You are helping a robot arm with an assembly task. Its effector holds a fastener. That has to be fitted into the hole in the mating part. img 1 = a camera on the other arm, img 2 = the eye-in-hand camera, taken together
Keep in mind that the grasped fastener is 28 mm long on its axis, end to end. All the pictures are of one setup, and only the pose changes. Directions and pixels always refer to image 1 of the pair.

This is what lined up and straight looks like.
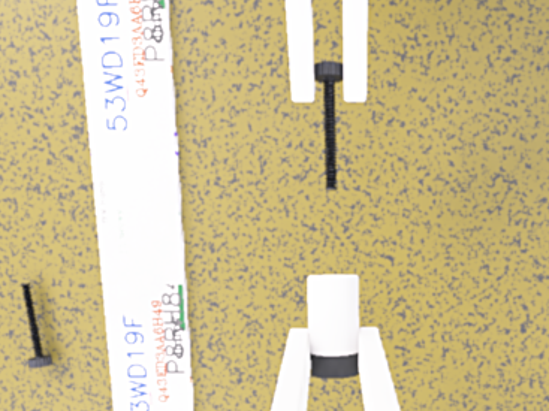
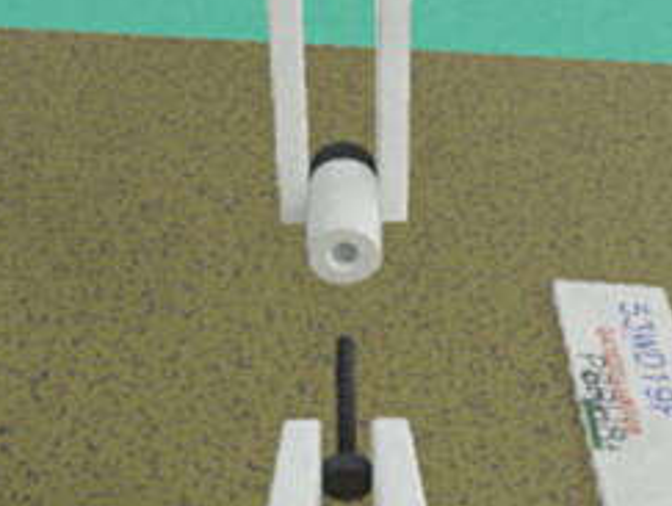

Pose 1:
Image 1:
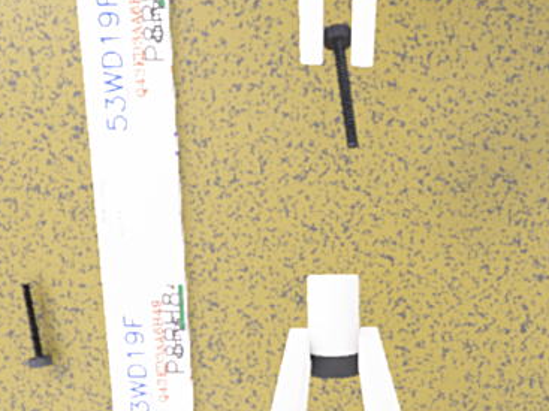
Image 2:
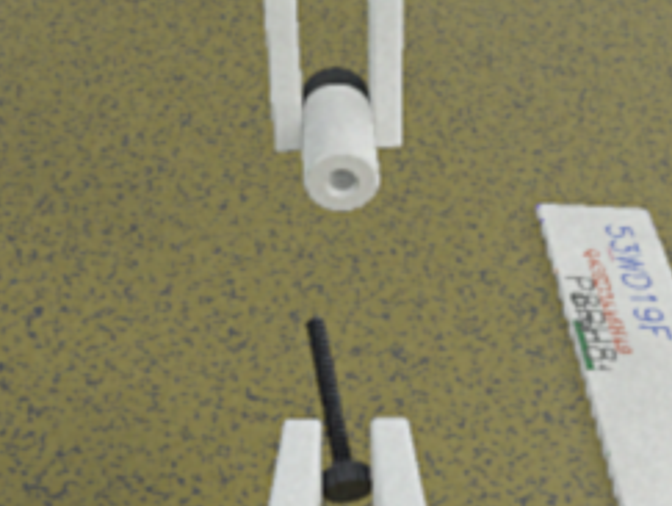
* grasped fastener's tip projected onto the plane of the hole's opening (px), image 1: x=355, y=275

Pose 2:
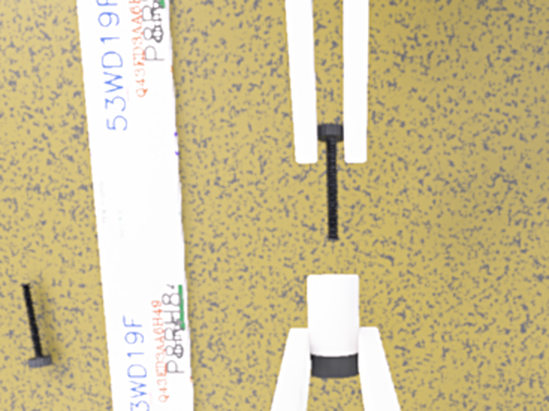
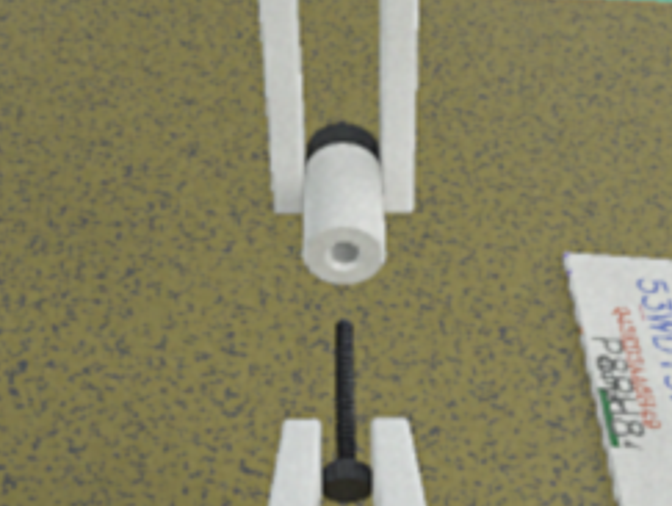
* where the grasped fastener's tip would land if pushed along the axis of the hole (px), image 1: x=333, y=275

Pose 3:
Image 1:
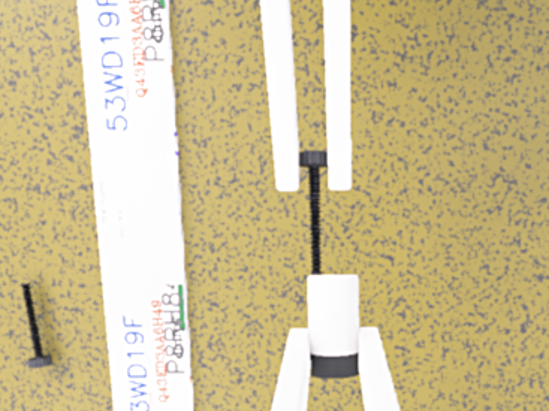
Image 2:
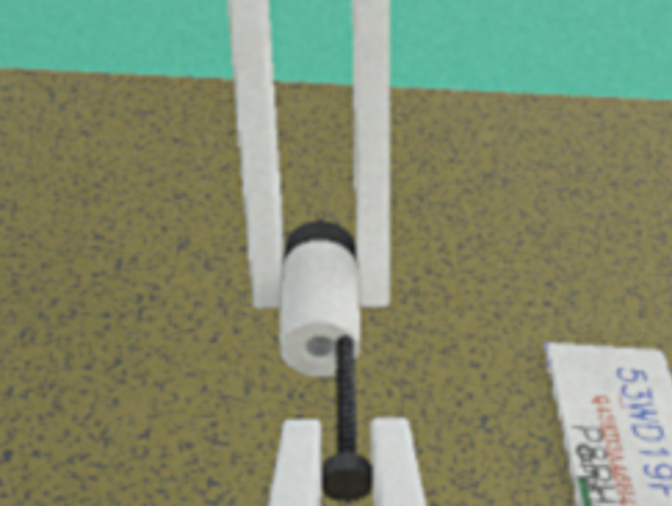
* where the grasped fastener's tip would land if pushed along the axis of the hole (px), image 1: x=316, y=276

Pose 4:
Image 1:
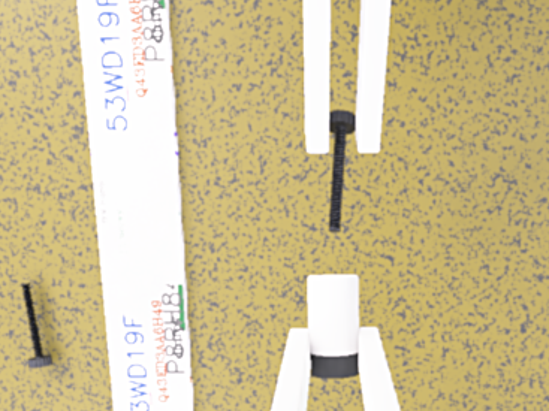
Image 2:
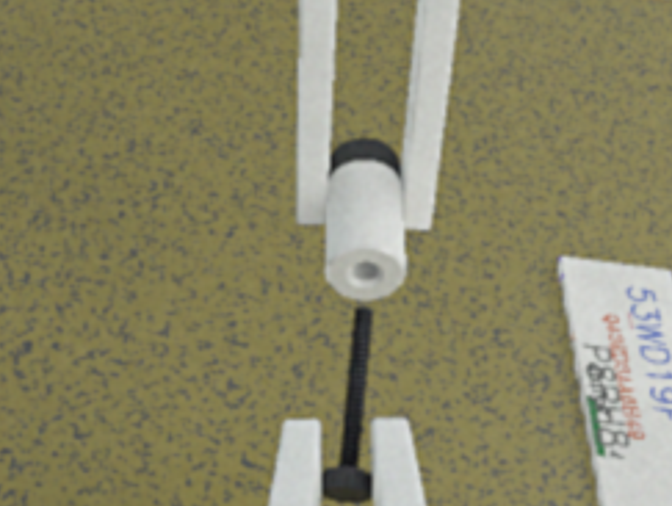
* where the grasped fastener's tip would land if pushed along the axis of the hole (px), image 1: x=335, y=275

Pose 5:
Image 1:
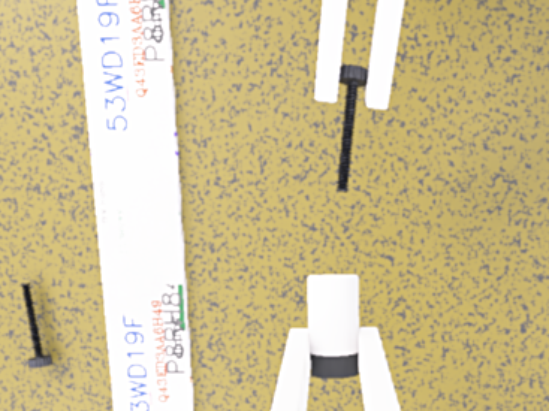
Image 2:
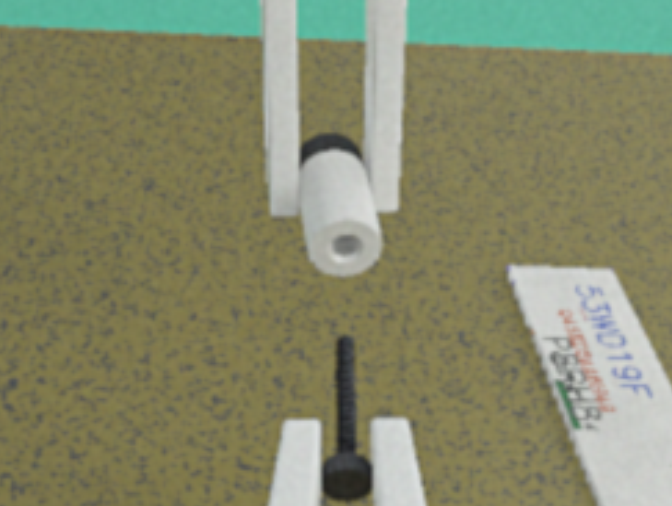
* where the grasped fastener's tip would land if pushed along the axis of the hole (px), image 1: x=343, y=275
